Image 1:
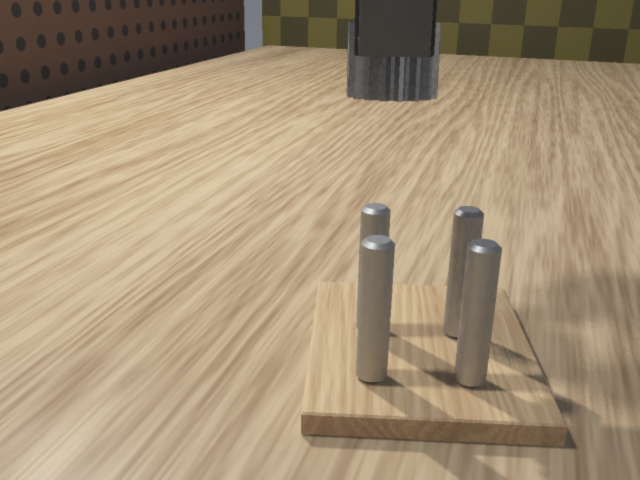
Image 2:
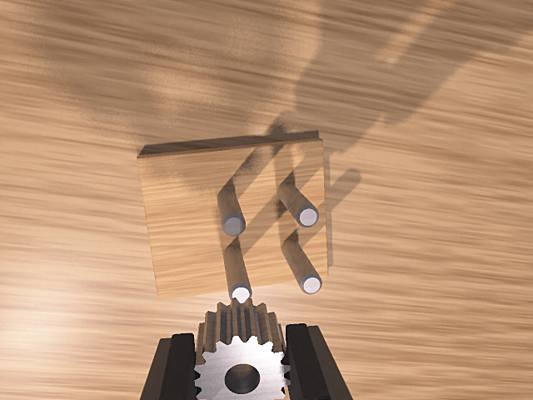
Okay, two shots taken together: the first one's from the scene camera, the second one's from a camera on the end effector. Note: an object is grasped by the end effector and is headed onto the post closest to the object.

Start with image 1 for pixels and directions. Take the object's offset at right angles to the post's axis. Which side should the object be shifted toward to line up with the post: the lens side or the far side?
the lens side
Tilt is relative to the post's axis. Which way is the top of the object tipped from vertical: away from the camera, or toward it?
away
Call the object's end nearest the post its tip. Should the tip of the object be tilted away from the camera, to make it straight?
Yes
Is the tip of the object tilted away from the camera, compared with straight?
No
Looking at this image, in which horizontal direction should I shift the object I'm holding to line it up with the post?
To the left.
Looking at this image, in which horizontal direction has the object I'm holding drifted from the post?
To the right.
